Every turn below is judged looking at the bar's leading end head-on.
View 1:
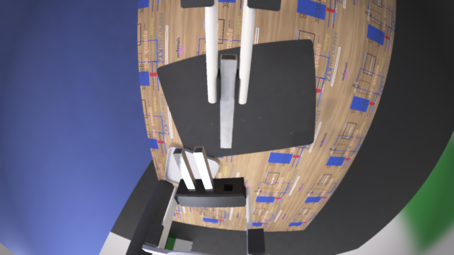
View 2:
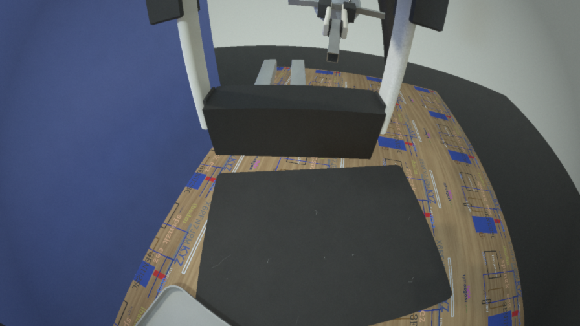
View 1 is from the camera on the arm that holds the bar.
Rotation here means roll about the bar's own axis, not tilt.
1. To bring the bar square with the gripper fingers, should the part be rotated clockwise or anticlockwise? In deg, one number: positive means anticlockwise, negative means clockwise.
0
